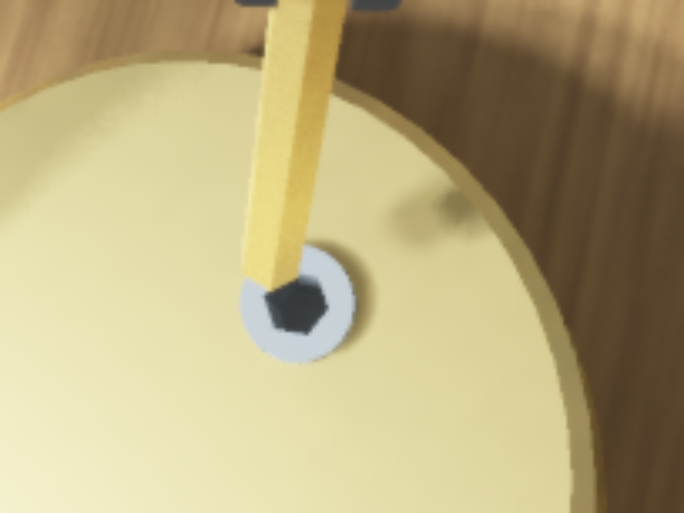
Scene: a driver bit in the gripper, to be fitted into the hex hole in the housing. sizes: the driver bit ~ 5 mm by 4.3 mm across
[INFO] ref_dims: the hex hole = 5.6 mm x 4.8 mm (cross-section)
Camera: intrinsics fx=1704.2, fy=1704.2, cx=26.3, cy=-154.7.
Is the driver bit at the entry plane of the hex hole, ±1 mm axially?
No

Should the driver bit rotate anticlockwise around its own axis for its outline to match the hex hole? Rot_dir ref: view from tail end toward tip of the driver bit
Yes

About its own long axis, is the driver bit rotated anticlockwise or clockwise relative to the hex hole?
Clockwise

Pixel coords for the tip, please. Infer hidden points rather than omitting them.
[270, 263]

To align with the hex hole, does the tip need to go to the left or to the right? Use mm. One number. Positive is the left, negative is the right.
-0.4

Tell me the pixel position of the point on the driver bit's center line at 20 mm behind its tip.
[287, 139]

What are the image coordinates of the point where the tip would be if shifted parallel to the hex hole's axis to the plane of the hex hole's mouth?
[290, 280]

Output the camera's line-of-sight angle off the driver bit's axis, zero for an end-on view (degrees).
25

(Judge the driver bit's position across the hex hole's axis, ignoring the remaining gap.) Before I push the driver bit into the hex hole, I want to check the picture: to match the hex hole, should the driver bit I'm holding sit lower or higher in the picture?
lower

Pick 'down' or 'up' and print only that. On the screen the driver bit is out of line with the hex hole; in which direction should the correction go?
down

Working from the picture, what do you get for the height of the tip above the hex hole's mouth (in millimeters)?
7.4

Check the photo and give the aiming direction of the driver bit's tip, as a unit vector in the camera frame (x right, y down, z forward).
[0.05, 0.63, 0.78]

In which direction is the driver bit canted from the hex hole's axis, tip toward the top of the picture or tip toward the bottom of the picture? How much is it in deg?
13 degrees down

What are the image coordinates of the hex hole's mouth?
[295, 302]

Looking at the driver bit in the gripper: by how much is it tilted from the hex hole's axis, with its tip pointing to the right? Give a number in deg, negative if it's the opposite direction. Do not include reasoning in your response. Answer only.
-17

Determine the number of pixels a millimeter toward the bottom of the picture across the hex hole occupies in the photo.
12.4
